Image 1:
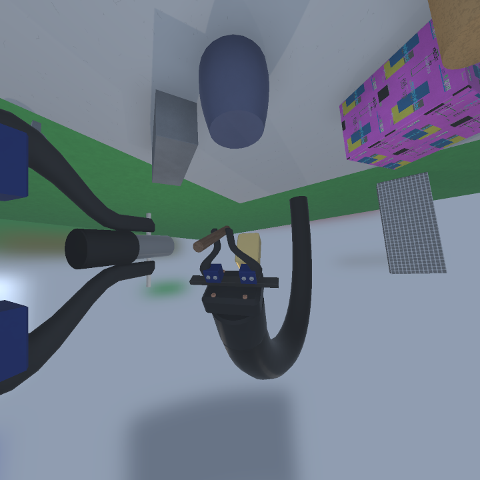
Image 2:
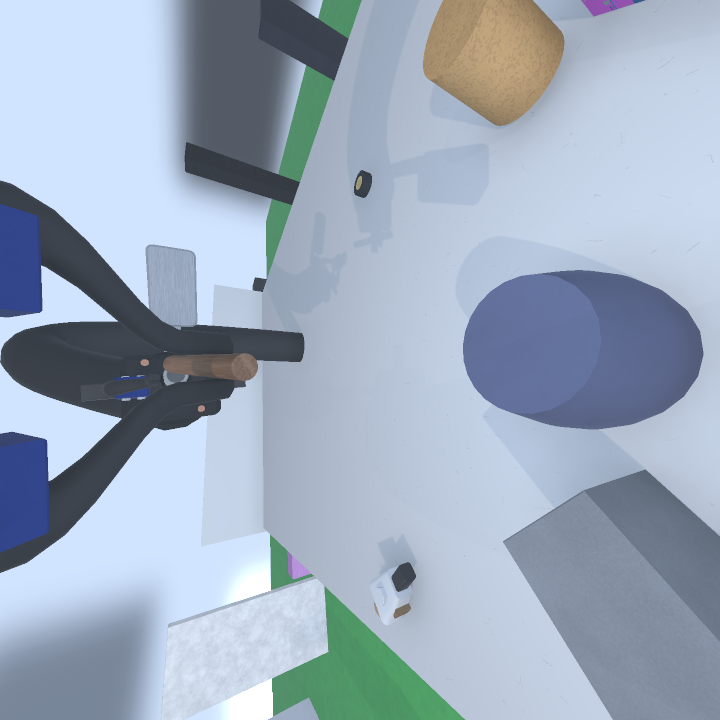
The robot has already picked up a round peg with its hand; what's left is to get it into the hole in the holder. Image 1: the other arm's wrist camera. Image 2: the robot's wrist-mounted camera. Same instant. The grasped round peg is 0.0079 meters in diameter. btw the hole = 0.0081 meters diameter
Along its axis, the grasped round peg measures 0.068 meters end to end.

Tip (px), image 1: [198, 247]
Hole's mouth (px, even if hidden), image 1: [167, 245]
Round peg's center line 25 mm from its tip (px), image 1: [211, 238]
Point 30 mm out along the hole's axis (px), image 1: [199, 244]
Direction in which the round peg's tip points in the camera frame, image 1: [-0.22, 0.23, -0.95]
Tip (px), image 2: [173, 364]
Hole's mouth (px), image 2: [176, 374]
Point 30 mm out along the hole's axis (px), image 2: [177, 366]
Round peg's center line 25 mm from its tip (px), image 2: [192, 365]
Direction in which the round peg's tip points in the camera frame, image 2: [-0.74, 0.00, 0.67]
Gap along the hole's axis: 26.8 mm
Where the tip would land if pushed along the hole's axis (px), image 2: [172, 371]
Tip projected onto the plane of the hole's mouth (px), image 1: [169, 248]
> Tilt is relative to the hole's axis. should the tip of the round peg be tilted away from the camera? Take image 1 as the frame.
yes
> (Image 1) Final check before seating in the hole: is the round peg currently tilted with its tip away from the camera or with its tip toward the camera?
It is tilted with its tip 9° toward the camera.
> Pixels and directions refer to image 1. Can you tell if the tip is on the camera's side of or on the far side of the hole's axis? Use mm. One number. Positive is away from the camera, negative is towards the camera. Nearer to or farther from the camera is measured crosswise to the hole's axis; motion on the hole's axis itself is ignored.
-1.5
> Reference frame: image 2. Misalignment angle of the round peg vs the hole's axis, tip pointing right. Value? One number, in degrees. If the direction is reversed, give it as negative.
-15
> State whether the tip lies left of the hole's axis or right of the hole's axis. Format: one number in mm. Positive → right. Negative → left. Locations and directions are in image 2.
-1.6
